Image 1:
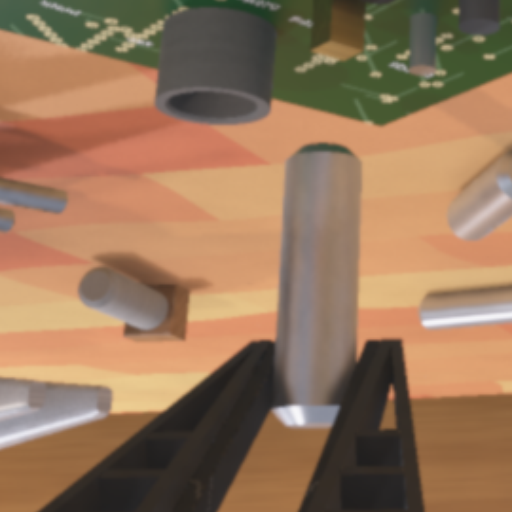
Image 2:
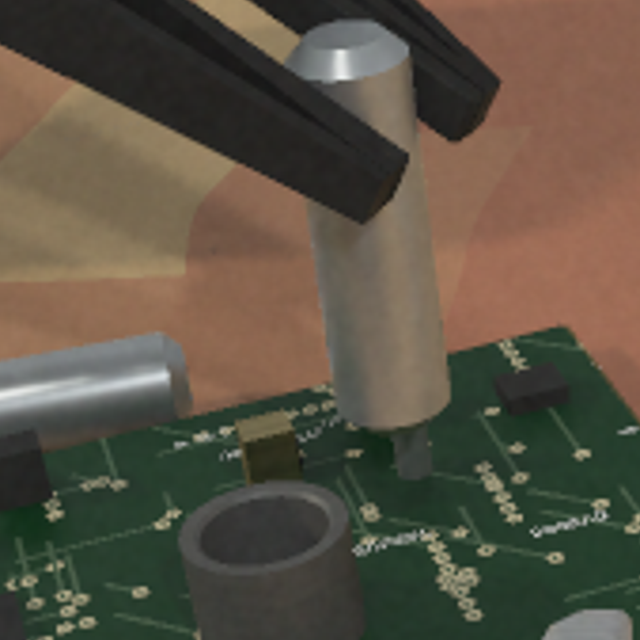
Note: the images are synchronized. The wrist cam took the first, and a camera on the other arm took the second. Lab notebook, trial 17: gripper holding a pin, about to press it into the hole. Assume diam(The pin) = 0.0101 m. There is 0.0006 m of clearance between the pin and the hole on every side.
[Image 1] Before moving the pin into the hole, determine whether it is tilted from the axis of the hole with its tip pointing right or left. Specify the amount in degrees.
left, 1°

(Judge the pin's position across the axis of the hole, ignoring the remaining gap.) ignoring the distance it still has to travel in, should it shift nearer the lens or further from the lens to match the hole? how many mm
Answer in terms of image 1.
nearer the lens, 2.5 mm

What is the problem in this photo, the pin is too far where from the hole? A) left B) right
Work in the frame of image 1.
B
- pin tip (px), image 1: (324, 149)
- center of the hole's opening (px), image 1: (213, 107)
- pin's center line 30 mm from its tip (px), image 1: (314, 383)
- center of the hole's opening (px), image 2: (263, 526)
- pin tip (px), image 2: (395, 417)
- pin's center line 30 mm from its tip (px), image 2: (351, 93)
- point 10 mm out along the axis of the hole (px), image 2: (243, 425)
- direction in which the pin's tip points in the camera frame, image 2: [0.09, 0.83, 0.54]
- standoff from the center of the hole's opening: 4.2 mm
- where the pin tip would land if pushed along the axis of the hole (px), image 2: (402, 458)
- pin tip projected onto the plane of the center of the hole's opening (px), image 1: (326, 119)

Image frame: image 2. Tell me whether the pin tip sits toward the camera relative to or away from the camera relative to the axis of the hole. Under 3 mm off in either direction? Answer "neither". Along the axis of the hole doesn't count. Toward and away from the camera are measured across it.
away
